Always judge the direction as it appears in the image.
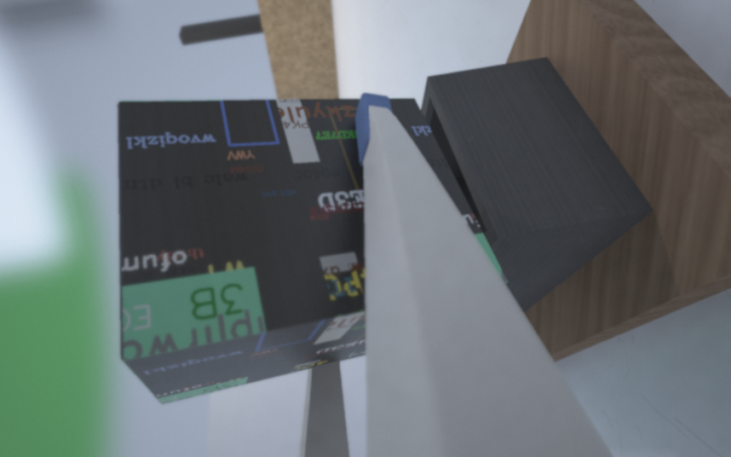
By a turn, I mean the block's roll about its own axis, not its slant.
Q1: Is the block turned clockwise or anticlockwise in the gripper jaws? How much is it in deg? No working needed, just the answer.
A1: Clockwise, 12°

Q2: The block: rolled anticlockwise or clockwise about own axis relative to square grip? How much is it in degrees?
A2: Clockwise, 12°
